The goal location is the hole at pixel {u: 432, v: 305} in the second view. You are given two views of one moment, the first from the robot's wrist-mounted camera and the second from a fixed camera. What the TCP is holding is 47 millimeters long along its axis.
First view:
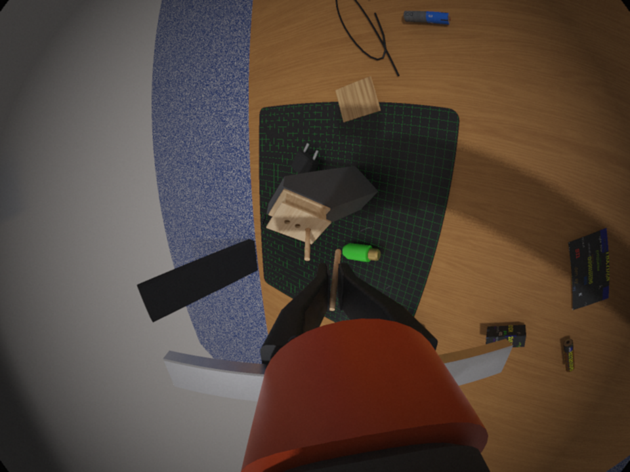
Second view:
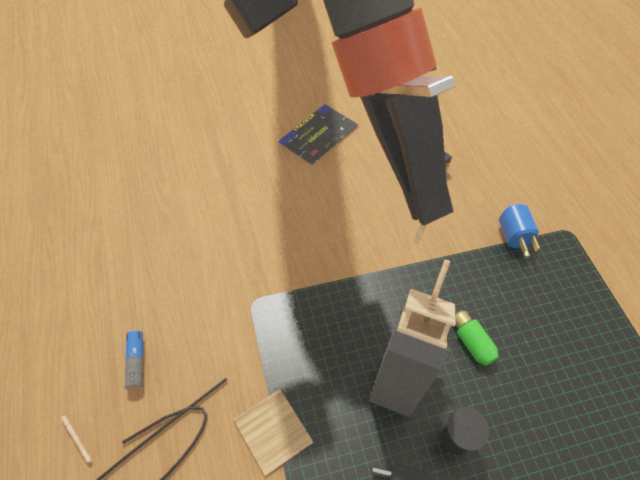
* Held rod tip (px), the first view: [338, 249]
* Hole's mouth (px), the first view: [297, 225]
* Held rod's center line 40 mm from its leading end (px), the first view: [332, 300]
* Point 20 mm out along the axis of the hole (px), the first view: [296, 244]
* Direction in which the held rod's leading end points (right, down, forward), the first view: [0.14, -0.76, 0.63]
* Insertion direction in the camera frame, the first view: [0.00, -0.76, 0.65]
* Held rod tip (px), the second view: [415, 243]
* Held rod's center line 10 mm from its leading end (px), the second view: [420, 231]
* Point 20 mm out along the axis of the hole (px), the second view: [442, 278]
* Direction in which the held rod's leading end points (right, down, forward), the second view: [-0.32, 0.88, 0.35]
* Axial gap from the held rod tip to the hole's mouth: 32.6 mm
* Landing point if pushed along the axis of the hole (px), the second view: [401, 285]
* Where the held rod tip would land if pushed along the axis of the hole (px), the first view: [335, 217]

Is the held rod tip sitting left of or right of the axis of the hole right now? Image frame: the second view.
Left

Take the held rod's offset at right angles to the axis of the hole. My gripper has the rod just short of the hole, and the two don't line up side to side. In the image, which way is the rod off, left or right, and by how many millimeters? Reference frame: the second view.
Left, 25.0 mm

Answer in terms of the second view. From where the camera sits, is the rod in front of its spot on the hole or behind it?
behind

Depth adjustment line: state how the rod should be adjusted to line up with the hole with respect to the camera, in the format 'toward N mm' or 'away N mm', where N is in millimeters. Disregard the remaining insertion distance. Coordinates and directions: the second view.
toward 21.5 mm
